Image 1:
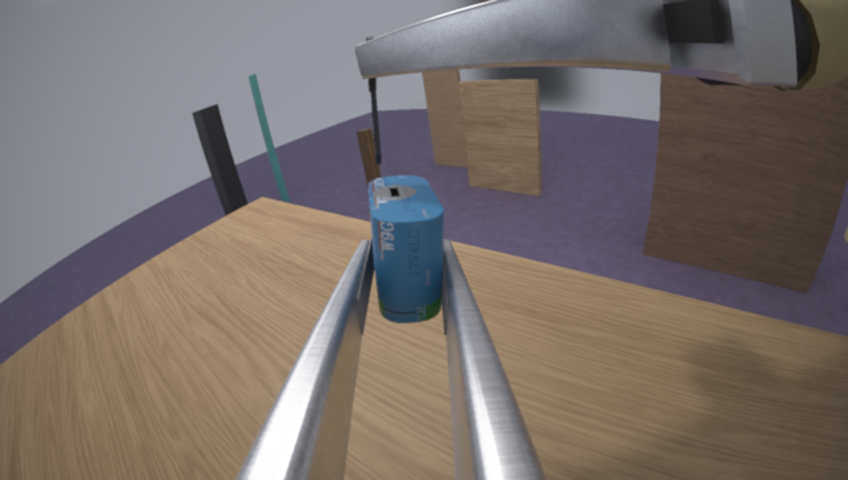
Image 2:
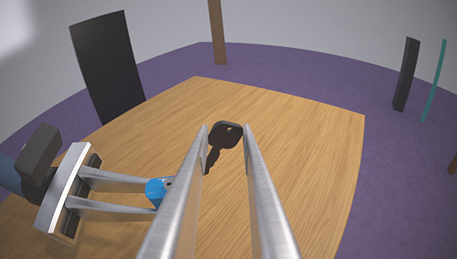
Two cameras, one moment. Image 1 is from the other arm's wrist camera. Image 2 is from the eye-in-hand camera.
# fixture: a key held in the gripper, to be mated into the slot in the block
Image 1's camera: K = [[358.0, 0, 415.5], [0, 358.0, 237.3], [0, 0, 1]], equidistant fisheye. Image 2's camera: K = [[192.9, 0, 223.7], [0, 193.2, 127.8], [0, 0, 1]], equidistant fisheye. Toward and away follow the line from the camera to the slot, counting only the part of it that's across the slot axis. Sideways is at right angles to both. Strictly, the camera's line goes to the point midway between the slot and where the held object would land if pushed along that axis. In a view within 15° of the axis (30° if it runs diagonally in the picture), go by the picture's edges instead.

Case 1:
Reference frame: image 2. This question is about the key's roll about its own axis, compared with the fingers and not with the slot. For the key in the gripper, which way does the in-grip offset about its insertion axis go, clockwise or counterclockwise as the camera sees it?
counterclockwise
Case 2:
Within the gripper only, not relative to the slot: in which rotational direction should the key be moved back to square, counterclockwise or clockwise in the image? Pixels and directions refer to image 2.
Clockwise
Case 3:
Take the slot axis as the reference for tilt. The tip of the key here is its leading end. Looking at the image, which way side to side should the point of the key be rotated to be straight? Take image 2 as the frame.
Right
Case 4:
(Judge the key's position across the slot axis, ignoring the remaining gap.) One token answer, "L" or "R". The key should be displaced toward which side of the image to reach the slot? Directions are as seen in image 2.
L
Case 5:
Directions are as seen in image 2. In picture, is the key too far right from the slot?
Yes
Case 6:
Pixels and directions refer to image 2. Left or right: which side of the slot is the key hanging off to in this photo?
right
